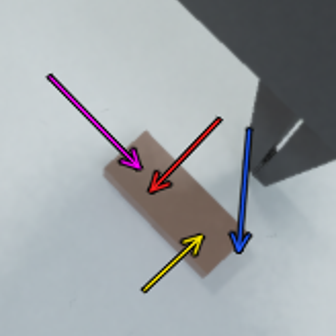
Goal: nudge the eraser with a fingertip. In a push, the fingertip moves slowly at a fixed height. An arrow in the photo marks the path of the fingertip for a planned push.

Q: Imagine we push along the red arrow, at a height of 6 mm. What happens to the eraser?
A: It slides, and turns counterclockwise by about 25° (seen from above).
